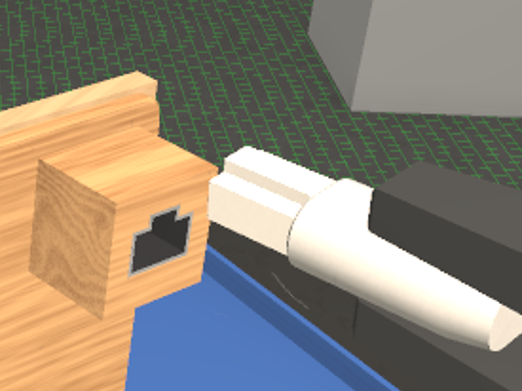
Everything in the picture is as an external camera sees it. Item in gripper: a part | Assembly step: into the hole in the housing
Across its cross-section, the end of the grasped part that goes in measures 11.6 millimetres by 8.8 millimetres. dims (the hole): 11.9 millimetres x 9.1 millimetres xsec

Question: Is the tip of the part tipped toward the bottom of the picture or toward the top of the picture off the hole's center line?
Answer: Down
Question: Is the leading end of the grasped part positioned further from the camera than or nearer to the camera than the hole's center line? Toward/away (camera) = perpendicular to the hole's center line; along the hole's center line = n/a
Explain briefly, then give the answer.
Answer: Tip at (232, 183), hole at (160, 244)
Gap along the axis ≈ 11.1 mm
Pushed straight in, it lands at (178, 155)
Its miss has a component of 30.1 px nearer to the camera
Scale that way ≈ 3.81 px/mm
Offset = 30.1 / 3.81 = 7.9 mm
Final answer: Nearer
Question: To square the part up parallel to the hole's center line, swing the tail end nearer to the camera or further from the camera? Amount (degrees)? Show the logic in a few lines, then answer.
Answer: Tip at (232, 183)
30 mm back along its center line: (414, 263)
If it were straight, that would be at (402, 271)
The difference has a component of 7.2 px further from the camera
At about 3.61 px/mm, that's 7.2 / 3.61 = 2.0 mm
Its tail end leans asin(2.0 / 30) = 4° that way, so its tip points nearer to the camera
Final answer: Nearer, 4 degrees
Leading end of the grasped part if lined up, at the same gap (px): (212, 274)
